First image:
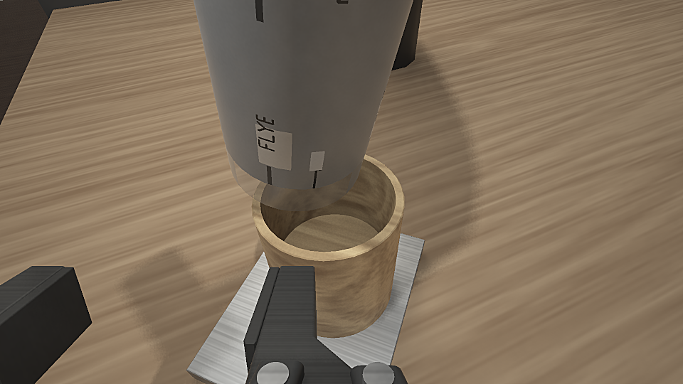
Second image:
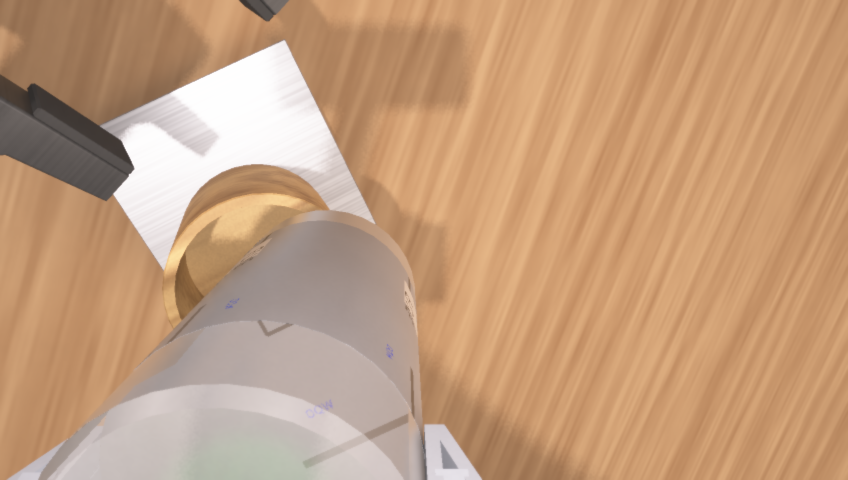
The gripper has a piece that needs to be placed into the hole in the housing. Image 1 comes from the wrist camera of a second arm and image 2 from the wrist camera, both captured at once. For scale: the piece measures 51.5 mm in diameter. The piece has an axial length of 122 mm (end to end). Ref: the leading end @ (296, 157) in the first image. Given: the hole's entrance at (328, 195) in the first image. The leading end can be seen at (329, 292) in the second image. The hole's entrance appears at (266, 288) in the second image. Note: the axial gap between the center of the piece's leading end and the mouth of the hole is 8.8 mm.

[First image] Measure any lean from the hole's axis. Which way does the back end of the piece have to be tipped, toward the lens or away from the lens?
Away from the lens
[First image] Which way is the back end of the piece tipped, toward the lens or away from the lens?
Toward the lens
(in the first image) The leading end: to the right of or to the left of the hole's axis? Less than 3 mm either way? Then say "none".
Left
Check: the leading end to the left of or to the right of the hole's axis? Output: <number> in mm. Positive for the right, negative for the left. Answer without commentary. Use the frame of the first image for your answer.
-10.5
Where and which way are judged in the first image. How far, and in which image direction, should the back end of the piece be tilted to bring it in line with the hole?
8° to the left
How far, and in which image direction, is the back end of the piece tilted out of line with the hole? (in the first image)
8° to the right
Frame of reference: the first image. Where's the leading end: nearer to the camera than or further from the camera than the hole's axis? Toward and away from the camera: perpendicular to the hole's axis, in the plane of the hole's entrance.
Further
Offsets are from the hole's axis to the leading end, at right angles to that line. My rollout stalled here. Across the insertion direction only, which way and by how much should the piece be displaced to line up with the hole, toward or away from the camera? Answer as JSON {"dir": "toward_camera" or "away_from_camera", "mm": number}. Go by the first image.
{"dir": "toward_camera", "mm": 14.6}
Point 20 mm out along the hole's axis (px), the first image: (325, 156)
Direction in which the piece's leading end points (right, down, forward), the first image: [-0.15, 0.53, 0.83]
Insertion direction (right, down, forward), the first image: [0.02, 0.70, 0.72]
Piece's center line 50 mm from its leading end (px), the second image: (302, 365)
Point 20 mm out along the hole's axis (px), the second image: (270, 312)
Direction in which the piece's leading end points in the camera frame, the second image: [-0.03, -0.24, 0.97]
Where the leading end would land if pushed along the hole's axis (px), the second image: (325, 283)
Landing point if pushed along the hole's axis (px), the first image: (299, 173)
